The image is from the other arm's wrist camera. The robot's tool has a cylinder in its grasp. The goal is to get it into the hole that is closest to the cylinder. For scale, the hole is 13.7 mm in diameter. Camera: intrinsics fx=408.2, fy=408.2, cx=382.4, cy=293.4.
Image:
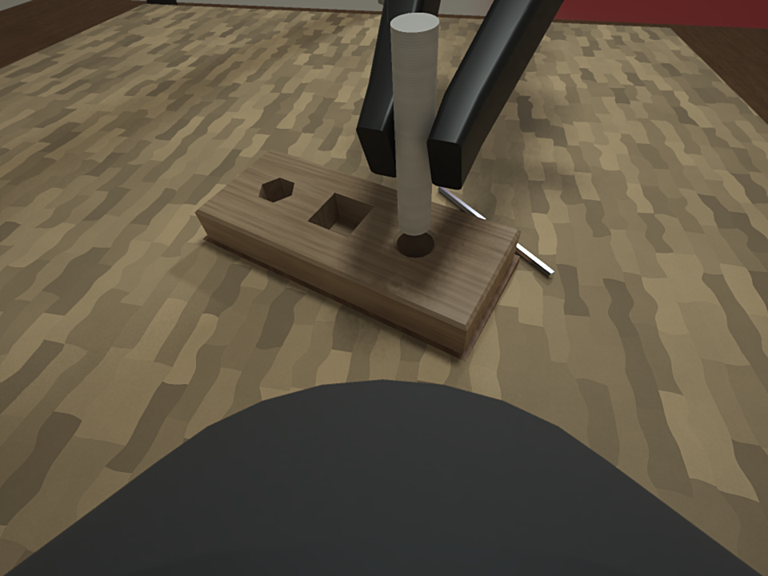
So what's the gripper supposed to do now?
It's lined up and straight, so push it straight in.

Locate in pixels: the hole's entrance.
[415, 241]

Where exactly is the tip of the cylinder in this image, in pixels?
[414, 224]

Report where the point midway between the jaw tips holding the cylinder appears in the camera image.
[410, 160]

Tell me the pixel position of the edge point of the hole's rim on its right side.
[434, 241]

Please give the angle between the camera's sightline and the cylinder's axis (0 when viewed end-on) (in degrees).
46

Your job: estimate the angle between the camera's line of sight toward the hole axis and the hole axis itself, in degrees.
44

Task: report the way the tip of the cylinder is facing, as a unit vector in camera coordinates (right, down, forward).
[0.06, 0.60, 0.80]

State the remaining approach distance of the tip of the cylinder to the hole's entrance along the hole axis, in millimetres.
8.3 mm

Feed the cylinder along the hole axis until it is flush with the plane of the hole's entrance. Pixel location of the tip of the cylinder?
[414, 241]

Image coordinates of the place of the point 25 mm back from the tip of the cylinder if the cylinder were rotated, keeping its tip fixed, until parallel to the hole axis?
[414, 161]

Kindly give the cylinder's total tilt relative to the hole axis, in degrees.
0
